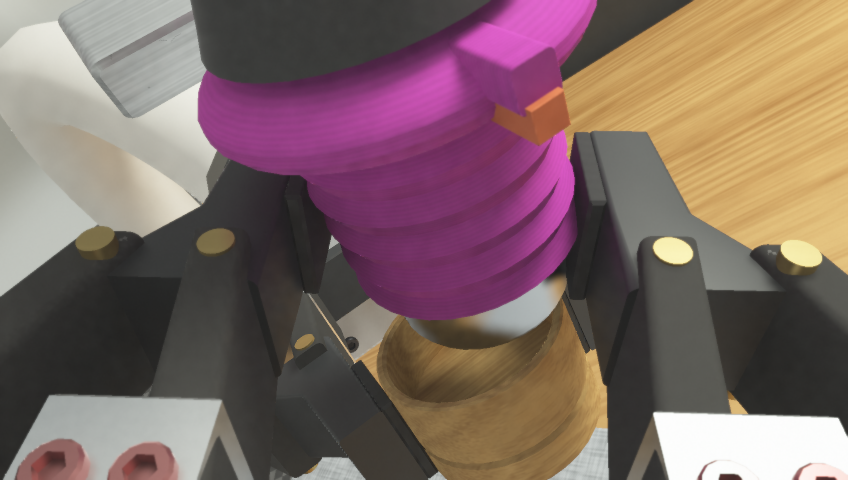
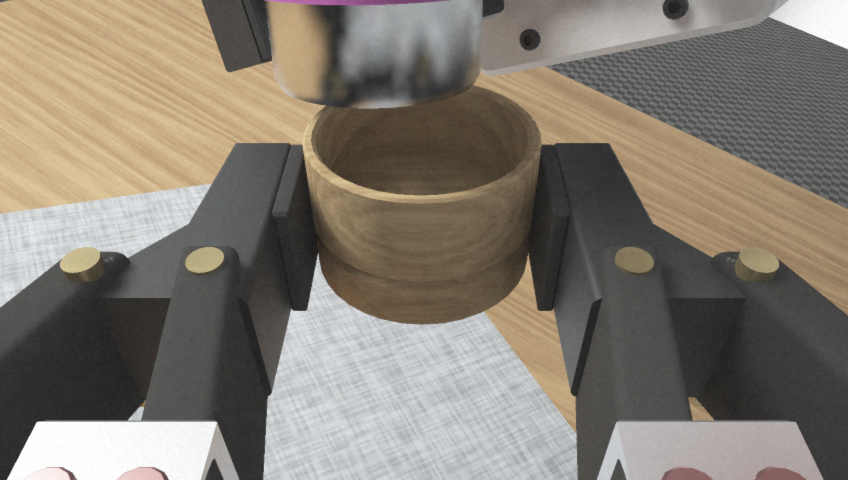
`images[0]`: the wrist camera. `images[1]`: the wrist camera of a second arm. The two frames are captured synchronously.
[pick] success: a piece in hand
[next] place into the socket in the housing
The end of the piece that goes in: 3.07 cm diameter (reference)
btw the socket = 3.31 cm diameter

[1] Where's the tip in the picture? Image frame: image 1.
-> (484, 282)

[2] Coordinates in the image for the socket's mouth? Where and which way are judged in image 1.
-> (465, 328)

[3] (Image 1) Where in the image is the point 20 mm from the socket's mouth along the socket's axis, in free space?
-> (420, 245)

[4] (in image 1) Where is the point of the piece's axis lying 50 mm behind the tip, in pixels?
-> (385, 27)

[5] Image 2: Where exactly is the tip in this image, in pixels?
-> (379, 78)

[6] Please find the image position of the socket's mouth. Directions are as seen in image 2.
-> (422, 131)

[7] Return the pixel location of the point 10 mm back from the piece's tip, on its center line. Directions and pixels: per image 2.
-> (375, 9)

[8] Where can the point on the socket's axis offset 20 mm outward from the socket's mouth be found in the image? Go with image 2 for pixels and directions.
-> (420, 2)

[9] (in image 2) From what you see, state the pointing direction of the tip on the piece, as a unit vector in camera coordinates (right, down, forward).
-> [0.01, 0.88, 0.47]

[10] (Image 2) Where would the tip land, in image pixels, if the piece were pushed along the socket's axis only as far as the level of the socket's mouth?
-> (381, 123)

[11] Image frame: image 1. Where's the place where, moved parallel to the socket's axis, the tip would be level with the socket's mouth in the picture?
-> (499, 313)

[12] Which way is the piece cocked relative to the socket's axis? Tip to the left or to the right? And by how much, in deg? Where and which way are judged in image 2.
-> 0 degrees

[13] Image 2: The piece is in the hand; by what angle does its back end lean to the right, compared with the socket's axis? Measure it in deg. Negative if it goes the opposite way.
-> 0

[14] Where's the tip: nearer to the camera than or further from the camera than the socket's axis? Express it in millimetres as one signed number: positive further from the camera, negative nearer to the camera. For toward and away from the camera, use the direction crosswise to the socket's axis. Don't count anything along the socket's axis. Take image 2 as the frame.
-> 2.7

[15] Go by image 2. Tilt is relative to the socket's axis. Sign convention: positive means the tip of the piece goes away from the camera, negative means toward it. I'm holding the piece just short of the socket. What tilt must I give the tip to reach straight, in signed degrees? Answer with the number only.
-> 11

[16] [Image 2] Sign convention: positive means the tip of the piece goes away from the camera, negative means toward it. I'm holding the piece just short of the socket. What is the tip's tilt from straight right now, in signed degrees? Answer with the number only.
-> -11
